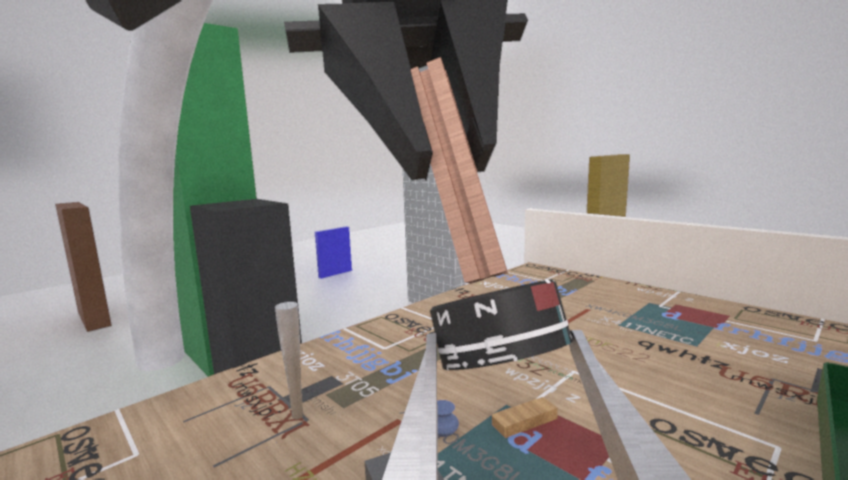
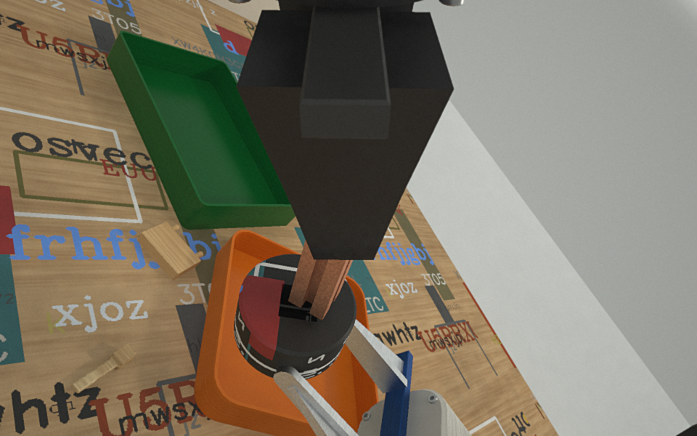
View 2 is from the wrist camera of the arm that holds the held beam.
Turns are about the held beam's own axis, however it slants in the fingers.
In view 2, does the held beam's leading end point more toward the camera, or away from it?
Away
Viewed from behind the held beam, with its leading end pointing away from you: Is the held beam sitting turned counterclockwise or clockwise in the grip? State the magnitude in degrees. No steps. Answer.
25.2 degrees clockwise
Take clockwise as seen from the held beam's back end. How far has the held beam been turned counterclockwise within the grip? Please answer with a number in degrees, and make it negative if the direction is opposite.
-25.2
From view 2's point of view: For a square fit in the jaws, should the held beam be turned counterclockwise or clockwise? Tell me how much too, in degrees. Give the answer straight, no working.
25.2 degrees counterclockwise
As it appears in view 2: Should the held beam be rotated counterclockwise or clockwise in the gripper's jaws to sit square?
Counterclockwise
